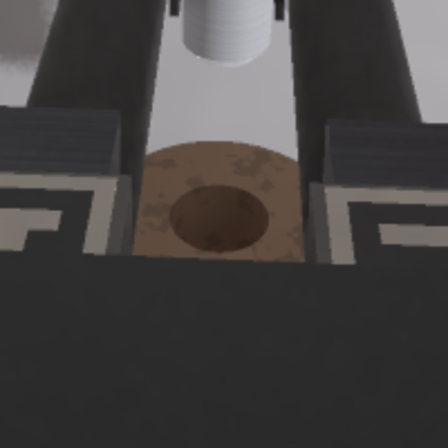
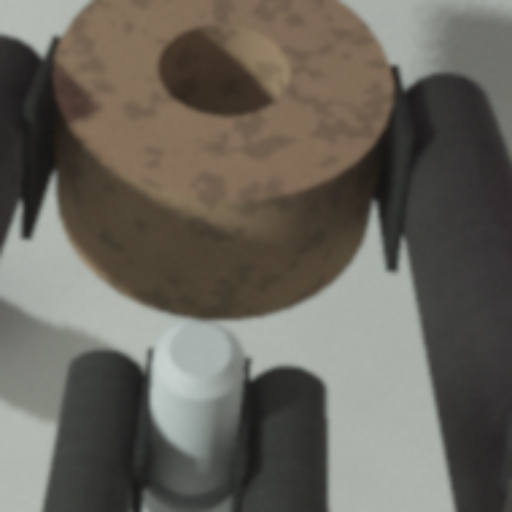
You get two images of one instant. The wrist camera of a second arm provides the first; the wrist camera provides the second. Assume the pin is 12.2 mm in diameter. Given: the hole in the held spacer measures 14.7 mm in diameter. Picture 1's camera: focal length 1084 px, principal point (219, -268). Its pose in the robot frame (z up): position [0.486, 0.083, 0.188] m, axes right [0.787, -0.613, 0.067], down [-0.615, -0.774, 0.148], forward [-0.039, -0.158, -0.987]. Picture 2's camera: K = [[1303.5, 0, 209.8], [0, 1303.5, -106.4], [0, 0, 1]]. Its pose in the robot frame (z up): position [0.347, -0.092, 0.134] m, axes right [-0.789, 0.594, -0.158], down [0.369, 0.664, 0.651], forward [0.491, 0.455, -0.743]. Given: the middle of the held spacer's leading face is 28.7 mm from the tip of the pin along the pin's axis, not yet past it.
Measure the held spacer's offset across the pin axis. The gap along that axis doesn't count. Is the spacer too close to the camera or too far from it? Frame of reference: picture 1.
Too far
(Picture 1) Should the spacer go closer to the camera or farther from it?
Closer
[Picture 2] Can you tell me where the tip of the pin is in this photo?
(199, 349)
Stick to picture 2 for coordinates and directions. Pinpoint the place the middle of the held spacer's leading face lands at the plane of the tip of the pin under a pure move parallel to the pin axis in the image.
(201, 336)
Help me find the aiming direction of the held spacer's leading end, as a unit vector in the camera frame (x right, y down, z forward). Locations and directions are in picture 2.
[-0.05, 0.81, 0.58]
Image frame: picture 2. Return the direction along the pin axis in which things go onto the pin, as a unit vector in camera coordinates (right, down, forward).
[-0.05, 0.81, 0.58]
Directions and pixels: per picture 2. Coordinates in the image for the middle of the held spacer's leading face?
(213, 189)
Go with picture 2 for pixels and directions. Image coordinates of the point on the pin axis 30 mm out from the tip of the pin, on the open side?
(212, 195)
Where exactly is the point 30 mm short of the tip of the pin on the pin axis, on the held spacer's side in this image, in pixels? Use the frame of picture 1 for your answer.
(219, 234)
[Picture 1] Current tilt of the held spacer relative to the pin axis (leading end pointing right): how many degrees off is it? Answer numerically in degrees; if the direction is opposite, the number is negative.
0.0
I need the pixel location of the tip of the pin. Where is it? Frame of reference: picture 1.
(225, 50)
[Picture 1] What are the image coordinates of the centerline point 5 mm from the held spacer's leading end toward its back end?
(218, 246)
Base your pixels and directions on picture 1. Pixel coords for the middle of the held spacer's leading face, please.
(219, 217)
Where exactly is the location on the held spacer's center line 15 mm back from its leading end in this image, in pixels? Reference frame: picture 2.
(221, 99)
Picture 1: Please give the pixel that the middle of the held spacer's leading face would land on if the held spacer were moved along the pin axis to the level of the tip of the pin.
(225, 43)
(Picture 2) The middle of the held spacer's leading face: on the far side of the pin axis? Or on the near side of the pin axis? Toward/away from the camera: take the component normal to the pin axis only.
far side
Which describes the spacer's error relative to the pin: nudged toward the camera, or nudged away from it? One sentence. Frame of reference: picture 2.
It's nudged away from the camera.
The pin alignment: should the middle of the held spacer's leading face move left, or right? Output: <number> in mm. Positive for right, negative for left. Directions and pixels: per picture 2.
-0.1
